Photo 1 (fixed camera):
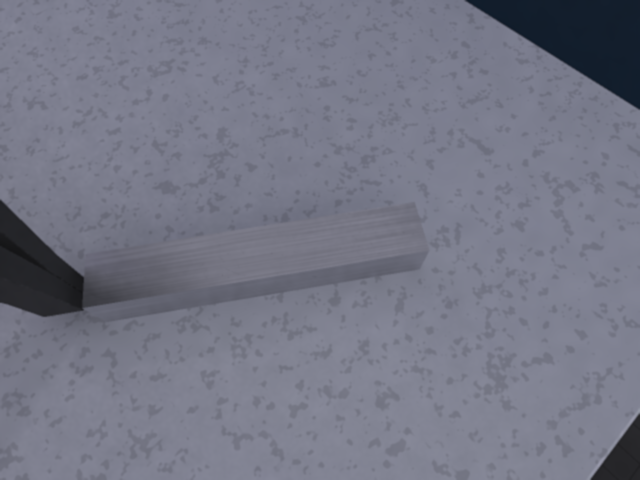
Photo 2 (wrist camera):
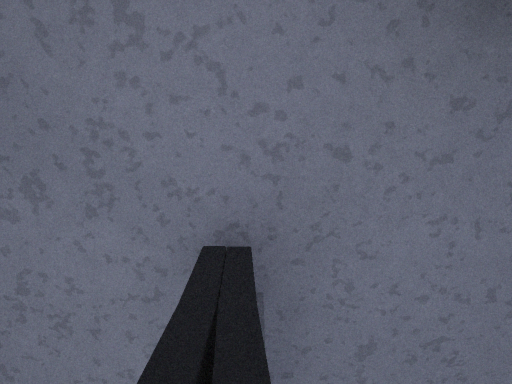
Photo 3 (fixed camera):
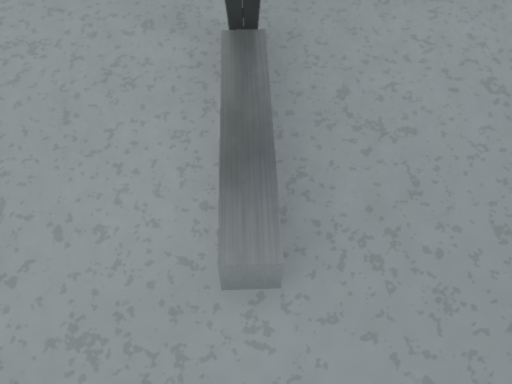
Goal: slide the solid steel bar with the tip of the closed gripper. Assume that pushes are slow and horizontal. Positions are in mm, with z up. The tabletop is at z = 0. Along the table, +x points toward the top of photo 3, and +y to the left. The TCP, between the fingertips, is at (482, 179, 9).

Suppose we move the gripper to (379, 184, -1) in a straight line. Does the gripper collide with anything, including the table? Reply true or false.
true
